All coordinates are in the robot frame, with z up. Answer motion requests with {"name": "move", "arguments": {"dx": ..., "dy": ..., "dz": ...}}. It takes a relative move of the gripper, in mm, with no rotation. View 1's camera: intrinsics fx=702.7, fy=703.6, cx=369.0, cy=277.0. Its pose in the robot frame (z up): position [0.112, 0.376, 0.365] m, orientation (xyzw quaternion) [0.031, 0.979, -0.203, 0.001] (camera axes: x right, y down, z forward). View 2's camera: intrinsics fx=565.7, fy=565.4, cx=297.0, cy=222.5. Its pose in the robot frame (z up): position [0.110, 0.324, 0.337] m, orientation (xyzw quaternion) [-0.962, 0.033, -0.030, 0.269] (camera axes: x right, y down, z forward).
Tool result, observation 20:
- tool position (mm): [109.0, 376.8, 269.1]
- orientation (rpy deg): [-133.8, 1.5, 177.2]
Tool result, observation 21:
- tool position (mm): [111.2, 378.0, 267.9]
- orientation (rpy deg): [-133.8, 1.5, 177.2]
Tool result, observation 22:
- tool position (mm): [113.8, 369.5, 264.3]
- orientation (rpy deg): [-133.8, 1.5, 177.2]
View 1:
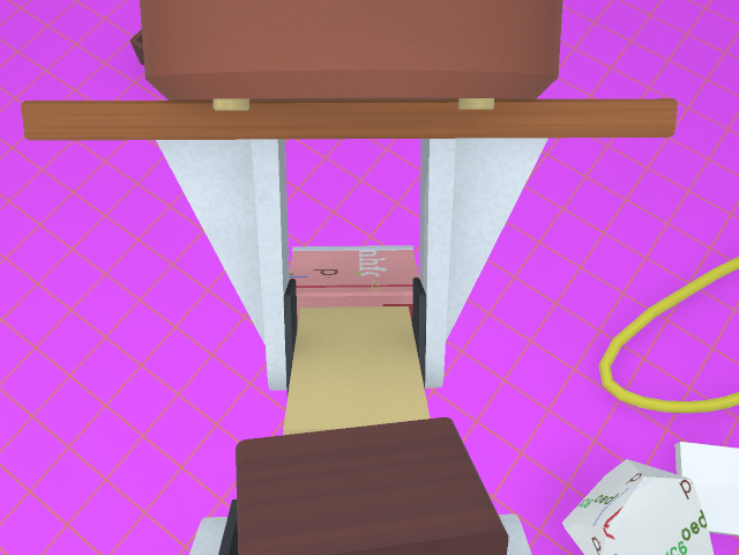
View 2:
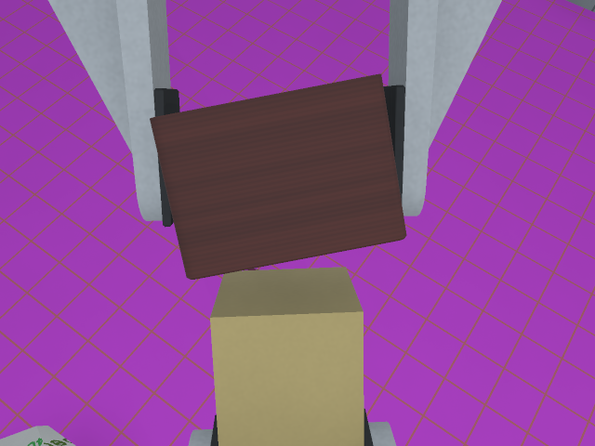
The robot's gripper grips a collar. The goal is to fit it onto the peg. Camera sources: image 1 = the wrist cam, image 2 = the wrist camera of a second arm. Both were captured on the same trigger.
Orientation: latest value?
[-133.8, 1.5, 177.2]
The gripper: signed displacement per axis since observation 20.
[4.8, -7.3, -4.8]
